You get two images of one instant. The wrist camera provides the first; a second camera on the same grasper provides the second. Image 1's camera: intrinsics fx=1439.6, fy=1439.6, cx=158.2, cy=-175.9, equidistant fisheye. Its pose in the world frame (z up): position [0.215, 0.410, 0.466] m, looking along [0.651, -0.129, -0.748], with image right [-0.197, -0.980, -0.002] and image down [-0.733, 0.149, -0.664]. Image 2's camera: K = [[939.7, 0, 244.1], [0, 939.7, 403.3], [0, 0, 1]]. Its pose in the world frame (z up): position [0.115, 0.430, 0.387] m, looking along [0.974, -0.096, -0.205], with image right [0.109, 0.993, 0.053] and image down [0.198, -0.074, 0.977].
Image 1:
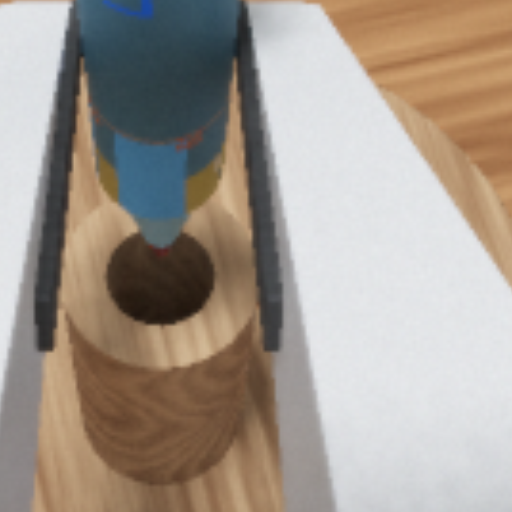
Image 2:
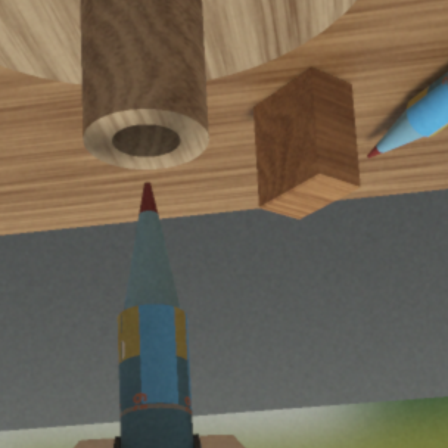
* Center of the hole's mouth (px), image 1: [160, 275]
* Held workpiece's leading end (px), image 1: [160, 252]
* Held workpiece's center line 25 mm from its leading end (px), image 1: [160, 174]
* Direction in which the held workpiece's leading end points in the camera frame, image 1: [0.00, 0.59, 0.81]
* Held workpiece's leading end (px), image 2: [147, 183]
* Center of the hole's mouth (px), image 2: [146, 141]
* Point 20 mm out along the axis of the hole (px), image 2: [149, 233]
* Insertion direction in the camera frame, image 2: [-0.05, -0.98, 0.20]
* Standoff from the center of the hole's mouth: 9.8 mm
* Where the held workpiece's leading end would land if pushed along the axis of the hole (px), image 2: [145, 138]
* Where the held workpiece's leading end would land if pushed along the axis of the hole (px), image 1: [160, 283]
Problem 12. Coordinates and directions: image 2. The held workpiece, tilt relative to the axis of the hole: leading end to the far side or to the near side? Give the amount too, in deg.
5.3° to the far side
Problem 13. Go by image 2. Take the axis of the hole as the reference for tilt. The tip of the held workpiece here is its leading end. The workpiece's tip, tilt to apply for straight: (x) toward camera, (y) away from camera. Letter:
x
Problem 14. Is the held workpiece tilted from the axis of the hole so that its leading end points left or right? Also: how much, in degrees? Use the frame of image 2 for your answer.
0.2° left
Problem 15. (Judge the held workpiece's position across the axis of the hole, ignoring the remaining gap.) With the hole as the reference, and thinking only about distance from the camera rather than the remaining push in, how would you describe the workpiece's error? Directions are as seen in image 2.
Closer to the camera than the target
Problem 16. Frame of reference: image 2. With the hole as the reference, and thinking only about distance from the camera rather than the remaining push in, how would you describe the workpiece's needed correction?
Further from the camera
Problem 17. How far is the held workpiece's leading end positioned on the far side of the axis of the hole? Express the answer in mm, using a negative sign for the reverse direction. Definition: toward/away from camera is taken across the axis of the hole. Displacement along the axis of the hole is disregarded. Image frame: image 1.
-1.1
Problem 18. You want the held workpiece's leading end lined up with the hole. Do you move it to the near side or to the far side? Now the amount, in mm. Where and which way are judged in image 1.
1.1 mm to the far side
